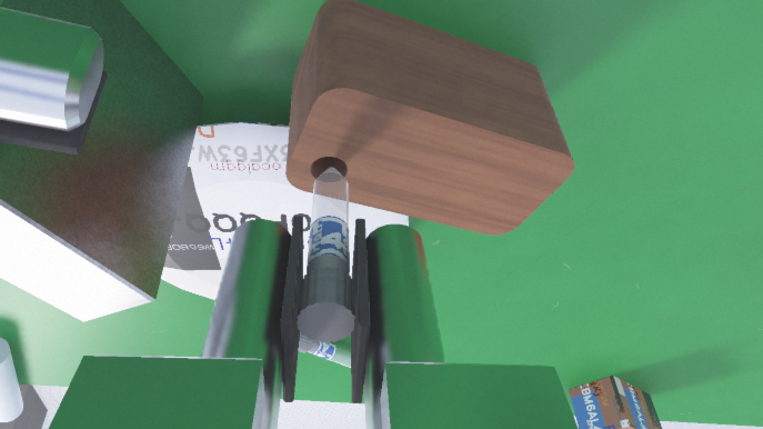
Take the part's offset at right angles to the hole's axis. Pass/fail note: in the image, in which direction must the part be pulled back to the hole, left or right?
Left
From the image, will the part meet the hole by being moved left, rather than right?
Yes
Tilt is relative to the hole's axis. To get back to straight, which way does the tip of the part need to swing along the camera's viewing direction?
Toward the camera
